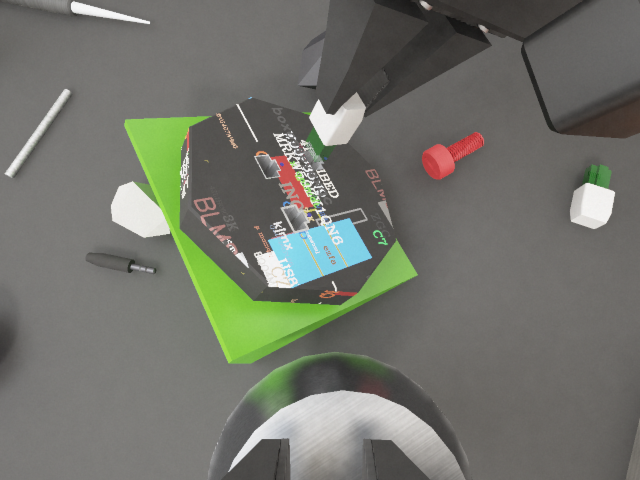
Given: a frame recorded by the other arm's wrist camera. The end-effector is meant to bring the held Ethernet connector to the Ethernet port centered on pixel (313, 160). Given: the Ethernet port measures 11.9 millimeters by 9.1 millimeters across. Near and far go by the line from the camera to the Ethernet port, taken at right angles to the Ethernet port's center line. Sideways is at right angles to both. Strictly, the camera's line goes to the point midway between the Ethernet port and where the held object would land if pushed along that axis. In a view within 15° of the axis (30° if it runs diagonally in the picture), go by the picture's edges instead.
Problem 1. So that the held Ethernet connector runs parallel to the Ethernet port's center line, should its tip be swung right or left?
left

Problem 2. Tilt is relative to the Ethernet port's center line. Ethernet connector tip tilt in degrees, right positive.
4

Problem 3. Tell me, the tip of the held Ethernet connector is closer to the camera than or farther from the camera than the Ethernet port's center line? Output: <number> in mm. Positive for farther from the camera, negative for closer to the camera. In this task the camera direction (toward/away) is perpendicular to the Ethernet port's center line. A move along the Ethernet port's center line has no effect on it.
-10.7

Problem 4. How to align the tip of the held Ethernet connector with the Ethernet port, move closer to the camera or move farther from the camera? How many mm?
farther, 10.7 mm

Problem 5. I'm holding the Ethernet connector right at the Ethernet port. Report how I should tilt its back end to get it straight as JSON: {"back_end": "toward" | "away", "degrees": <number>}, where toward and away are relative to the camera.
{"back_end": "away", "degrees": 4}

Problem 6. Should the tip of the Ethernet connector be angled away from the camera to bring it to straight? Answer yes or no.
no

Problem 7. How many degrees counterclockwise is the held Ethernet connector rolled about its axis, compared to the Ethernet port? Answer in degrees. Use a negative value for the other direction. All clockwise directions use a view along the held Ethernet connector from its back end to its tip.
-4

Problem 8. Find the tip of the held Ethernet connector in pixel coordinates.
(315, 152)

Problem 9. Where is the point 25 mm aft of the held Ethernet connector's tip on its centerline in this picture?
(337, 114)

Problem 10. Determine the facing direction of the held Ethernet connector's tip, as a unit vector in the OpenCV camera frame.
[-0.39, 0.47, 0.79]

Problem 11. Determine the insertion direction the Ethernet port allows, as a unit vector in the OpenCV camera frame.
[-0.48, 0.48, 0.74]

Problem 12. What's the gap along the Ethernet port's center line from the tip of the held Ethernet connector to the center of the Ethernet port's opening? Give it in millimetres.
13.6 mm

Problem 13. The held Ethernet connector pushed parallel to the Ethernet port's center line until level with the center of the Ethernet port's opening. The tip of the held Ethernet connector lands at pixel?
(302, 169)

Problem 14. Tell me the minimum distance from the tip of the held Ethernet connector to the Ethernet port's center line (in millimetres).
10.8 mm
